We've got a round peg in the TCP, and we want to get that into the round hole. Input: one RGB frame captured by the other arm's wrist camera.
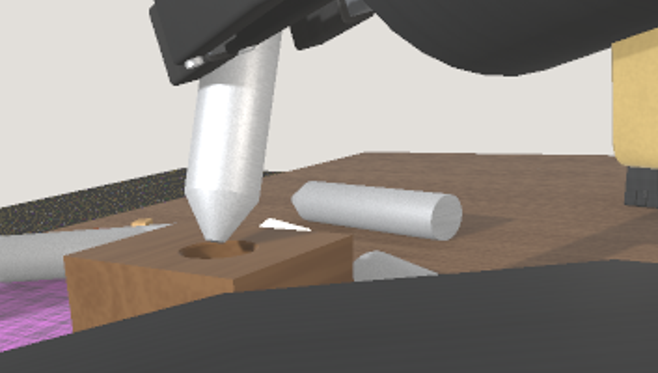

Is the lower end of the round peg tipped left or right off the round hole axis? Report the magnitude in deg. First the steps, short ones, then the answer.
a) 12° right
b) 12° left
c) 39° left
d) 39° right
Lower end at (215, 241)
50 mm back along its center line: (238, 75)
If it were straight, that would be at (203, 66)
The difference has a component of 35.1 px right
At about 3.46 px/mm, that's 35.1 / 3.46 = 10.1 mm
Its top leans asin(10.1 / 50) = 12° that way, so its lower end points left
Answer: b
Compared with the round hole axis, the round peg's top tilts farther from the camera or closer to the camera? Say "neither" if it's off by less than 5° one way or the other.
farther
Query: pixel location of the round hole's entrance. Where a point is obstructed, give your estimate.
(218, 249)
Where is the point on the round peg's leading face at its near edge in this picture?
(215, 240)
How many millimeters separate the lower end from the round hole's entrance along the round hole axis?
2.6 mm
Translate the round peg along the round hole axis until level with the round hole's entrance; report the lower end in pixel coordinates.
(215, 250)
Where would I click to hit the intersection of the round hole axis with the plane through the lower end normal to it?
(217, 240)
